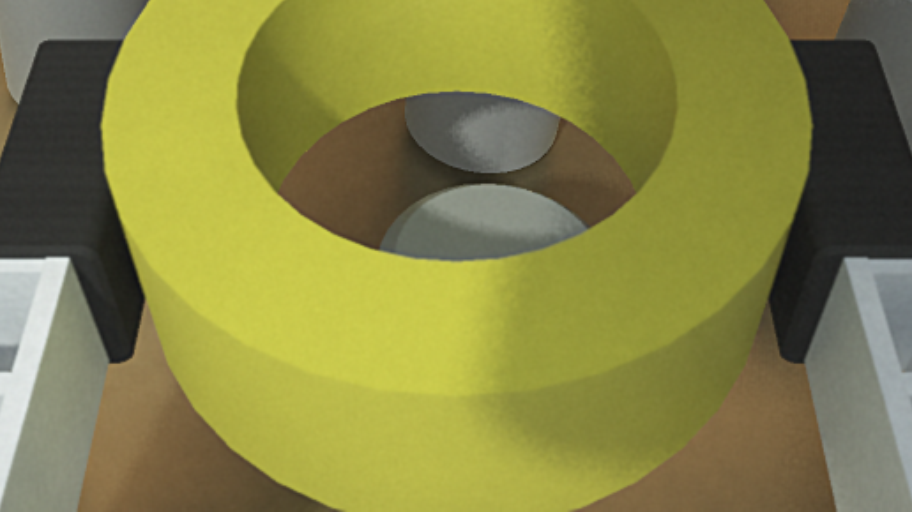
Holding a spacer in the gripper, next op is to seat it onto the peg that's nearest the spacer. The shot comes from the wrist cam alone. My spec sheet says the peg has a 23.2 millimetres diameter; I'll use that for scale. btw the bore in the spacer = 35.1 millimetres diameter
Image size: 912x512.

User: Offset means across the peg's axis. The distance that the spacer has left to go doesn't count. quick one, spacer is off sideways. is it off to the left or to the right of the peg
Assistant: to the left
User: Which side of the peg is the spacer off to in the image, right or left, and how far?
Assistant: Left, 5 mm
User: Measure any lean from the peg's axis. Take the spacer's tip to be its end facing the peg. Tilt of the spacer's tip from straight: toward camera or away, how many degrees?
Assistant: Away, 5°
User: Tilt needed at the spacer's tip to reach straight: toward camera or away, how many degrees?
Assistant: Toward, 5°
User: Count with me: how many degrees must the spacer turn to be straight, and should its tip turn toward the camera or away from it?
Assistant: 5 degrees, toward the camera.
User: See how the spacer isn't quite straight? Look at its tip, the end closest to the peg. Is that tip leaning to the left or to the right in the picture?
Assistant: Right
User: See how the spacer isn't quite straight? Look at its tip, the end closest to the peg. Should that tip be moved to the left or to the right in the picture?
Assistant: Left
